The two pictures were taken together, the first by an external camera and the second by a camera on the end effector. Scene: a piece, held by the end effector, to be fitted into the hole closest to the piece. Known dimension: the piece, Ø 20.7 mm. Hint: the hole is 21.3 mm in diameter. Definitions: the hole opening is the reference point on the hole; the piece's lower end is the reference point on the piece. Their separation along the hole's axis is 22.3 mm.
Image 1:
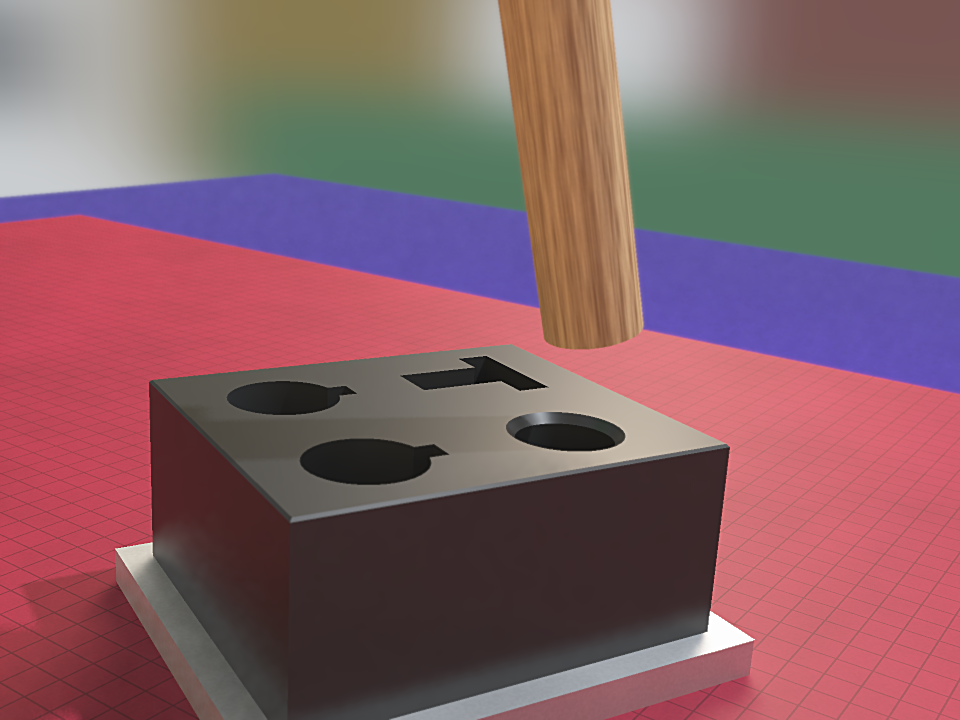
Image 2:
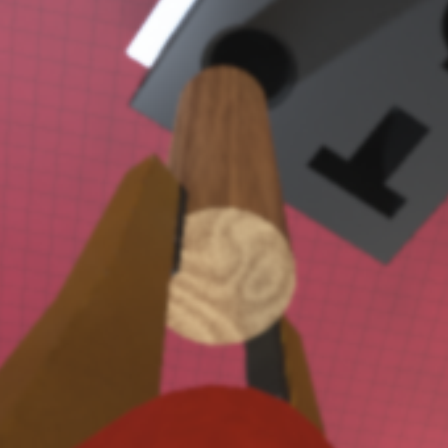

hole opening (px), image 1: (565, 430)
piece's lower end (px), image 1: (593, 330)
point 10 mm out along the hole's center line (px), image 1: (569, 385)
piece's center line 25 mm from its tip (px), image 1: (579, 213)
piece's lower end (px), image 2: (222, 109)
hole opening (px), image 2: (249, 69)
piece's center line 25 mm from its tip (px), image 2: (222, 137)
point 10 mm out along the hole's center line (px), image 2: (244, 84)
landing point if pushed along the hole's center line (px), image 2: (234, 73)
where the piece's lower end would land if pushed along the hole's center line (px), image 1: (584, 432)
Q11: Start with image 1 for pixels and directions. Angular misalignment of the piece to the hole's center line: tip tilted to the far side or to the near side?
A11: far side
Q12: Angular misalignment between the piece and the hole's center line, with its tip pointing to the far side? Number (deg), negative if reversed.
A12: +7
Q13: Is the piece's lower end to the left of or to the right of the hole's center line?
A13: right
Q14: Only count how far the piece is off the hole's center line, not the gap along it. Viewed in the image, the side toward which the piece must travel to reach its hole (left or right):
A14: Left
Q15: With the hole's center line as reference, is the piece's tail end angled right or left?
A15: left
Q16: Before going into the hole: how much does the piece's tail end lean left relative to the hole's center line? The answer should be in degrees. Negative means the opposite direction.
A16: +11
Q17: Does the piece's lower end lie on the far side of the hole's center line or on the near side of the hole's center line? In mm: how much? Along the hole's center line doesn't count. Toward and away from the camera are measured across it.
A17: 0 mm
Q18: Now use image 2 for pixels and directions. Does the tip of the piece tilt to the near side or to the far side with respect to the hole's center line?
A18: far side
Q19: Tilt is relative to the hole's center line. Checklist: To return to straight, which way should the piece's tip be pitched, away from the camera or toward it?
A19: The tip should be pitched 12° toward the camera.
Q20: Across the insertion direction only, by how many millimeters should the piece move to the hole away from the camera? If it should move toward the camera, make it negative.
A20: -2 mm
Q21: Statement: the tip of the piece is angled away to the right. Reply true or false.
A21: false
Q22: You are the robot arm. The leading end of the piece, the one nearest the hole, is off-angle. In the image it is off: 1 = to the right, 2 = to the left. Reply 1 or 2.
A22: 2
